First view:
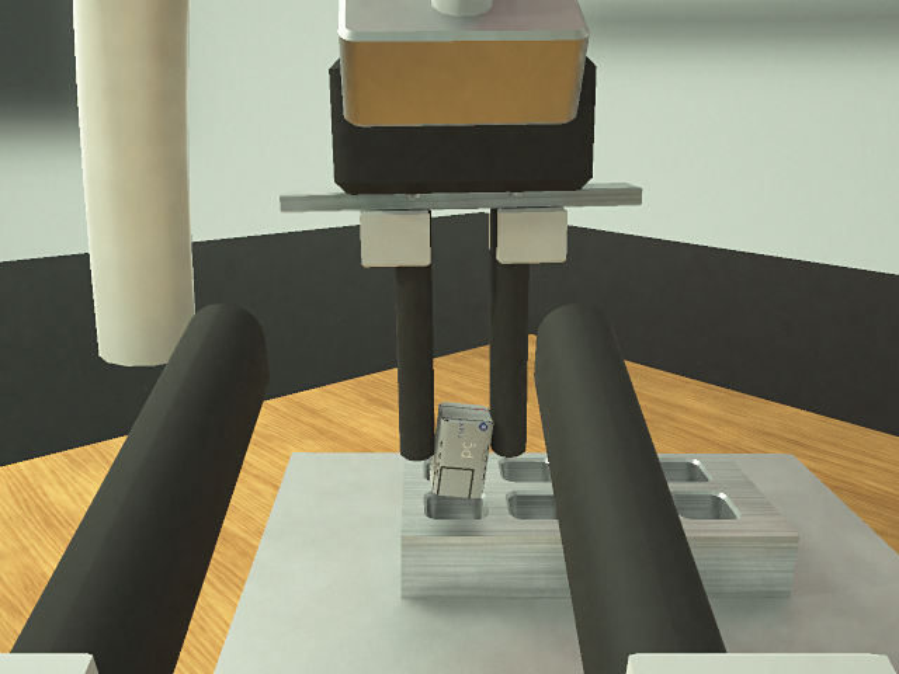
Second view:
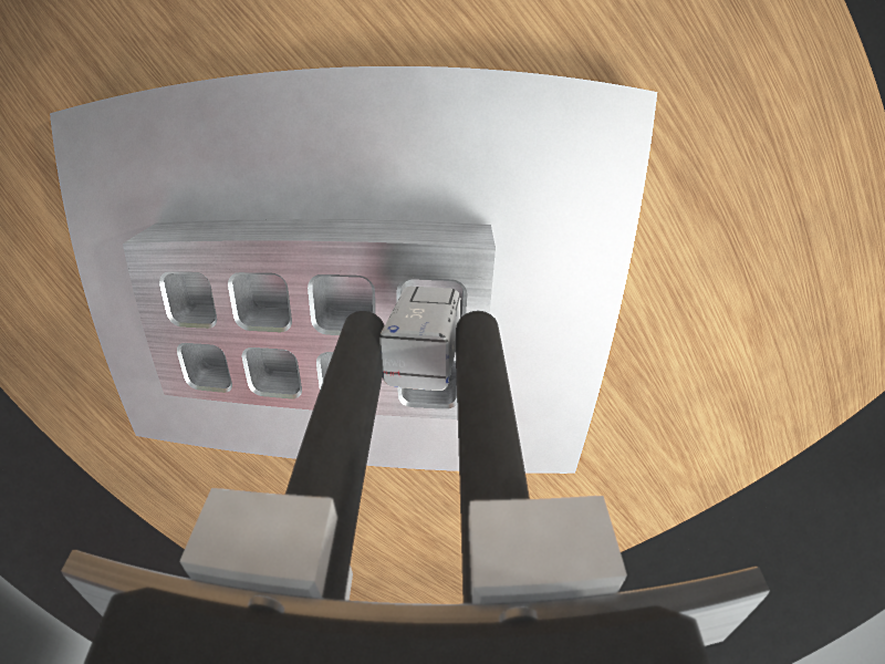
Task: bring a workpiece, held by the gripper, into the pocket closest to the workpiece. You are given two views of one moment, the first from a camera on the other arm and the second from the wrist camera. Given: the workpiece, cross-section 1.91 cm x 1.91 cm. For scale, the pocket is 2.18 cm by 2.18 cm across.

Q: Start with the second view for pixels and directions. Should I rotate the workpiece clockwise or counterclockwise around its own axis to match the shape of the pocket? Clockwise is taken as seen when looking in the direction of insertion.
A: clockwise
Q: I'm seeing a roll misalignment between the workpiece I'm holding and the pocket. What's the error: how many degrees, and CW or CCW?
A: 2° CCW
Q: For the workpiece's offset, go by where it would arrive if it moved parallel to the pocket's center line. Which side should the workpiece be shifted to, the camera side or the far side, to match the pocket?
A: The far side, 4 mm.
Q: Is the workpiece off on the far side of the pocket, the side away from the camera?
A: No
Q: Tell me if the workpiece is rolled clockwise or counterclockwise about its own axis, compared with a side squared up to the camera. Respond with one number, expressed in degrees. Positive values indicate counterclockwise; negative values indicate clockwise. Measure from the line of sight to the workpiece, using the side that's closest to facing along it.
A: 18
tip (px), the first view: (455, 486)
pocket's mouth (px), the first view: (455, 504)
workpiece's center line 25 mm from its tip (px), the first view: (464, 424)
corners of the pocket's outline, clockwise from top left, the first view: (426, 491), (482, 491), (486, 518), (427, 518)
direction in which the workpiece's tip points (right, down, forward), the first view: [-0.13, 0.95, 0.28]
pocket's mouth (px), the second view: (431, 310)
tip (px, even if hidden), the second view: (431, 313)
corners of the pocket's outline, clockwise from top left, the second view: (400, 280), (464, 283), (460, 338), (400, 335)
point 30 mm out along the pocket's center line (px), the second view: (425, 357)
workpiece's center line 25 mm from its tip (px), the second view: (417, 353)
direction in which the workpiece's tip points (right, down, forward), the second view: [0.14, -0.49, 0.86]
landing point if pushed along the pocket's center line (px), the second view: (433, 300)
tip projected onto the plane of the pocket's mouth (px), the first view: (454, 509)
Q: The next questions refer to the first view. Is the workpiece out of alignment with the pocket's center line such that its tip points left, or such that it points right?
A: left
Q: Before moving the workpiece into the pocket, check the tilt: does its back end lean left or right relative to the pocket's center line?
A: right
